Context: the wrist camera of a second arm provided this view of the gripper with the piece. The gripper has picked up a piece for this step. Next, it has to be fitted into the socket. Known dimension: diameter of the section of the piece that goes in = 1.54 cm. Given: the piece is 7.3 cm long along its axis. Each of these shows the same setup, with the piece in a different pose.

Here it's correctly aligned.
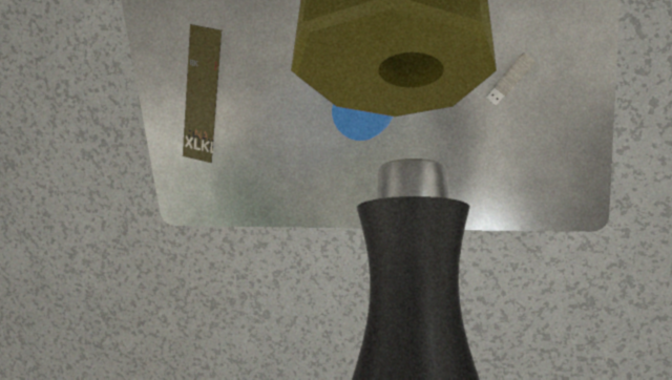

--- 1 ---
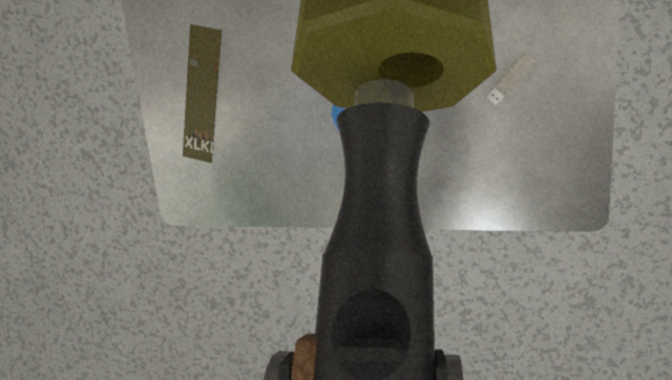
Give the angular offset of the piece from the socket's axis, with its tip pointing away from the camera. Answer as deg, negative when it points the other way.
-0.5

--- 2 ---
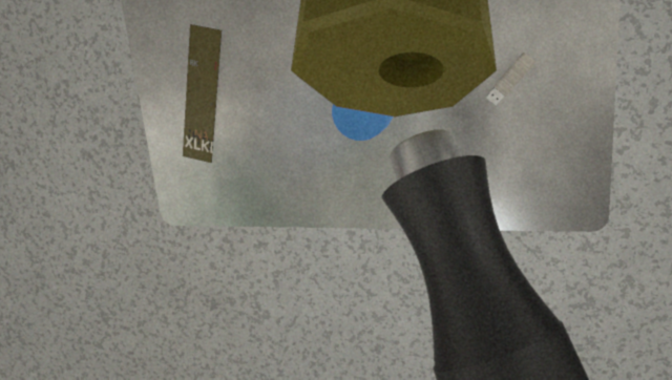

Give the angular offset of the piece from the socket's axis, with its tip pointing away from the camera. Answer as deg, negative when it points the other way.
2.5
